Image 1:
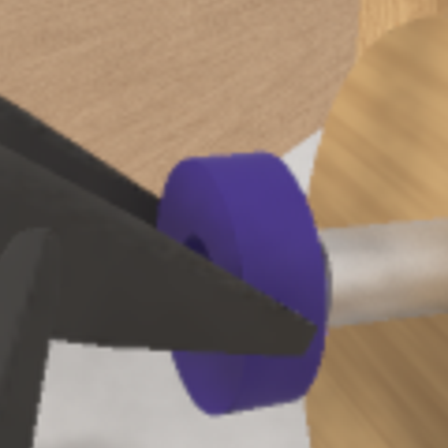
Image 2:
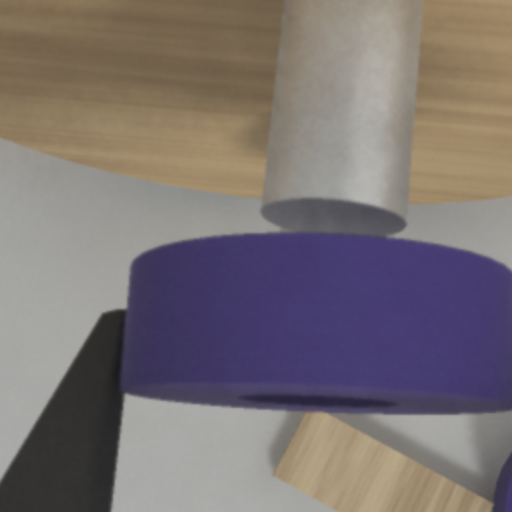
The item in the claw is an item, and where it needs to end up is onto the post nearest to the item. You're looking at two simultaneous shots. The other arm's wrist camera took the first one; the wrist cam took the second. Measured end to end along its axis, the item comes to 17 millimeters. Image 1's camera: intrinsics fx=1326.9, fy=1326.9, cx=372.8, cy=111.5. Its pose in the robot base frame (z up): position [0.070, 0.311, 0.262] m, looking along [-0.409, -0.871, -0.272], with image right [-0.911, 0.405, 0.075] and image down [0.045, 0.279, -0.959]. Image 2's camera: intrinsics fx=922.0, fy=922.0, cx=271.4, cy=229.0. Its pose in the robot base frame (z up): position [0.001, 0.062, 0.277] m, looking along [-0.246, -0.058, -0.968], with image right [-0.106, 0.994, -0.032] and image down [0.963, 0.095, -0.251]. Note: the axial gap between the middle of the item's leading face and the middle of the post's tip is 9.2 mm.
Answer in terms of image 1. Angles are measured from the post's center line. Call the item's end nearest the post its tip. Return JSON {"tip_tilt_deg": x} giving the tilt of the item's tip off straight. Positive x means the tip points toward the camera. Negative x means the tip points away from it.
{"tip_tilt_deg": -3}
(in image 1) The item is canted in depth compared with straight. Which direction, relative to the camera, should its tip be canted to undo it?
Toward the camera
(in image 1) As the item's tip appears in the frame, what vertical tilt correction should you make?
Tip tilted down
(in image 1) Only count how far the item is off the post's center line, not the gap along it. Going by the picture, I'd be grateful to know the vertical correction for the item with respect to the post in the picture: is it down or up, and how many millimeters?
Down, 1.5 mm
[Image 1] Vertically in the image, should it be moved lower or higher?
Lower
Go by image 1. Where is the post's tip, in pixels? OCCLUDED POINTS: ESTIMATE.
[313, 279]
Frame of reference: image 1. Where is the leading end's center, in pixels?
[273, 276]
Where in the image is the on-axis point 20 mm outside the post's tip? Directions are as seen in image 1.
[226, 288]
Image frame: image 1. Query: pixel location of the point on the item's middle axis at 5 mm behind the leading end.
[252, 279]
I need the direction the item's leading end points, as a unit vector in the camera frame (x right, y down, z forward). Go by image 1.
[0.89, -0.06, 0.46]
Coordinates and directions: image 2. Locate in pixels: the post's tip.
[333, 219]
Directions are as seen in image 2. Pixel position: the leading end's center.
[321, 278]
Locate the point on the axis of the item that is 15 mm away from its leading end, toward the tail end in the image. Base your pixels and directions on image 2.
[318, 384]
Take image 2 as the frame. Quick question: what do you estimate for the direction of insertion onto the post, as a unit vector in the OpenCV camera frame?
[0.11, -0.96, 0.25]
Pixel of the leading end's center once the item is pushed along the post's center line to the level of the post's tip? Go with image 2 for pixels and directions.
[327, 216]
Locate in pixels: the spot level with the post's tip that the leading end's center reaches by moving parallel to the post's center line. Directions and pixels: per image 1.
[312, 272]
